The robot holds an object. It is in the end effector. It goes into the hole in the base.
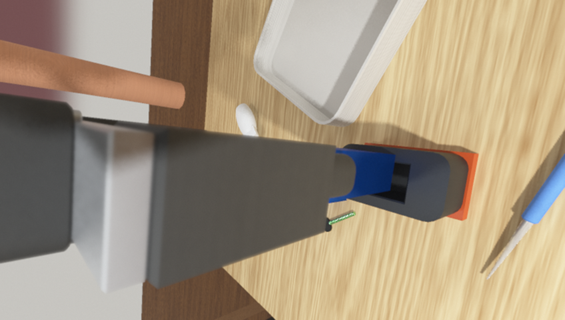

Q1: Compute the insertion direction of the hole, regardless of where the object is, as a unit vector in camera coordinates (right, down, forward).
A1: [0.76, -0.01, 0.65]

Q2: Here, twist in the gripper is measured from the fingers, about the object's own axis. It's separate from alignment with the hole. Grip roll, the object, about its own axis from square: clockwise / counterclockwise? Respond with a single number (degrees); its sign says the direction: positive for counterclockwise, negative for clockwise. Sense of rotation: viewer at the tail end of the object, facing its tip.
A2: 0.0

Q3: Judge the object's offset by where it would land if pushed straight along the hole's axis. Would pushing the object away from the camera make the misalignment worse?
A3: Yes

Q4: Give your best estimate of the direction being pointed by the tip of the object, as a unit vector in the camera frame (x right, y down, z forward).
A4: [0.68, 0.00, 0.74]

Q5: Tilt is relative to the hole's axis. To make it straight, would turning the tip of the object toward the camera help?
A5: Yes

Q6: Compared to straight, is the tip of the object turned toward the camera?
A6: No

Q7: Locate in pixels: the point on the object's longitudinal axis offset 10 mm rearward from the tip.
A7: [358, 168]

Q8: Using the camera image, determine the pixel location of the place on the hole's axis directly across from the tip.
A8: [375, 178]

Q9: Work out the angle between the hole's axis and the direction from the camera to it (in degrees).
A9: 29.4

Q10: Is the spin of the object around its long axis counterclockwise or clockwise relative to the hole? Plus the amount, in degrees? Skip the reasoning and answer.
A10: 0.0 deg

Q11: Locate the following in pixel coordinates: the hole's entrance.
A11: [377, 177]
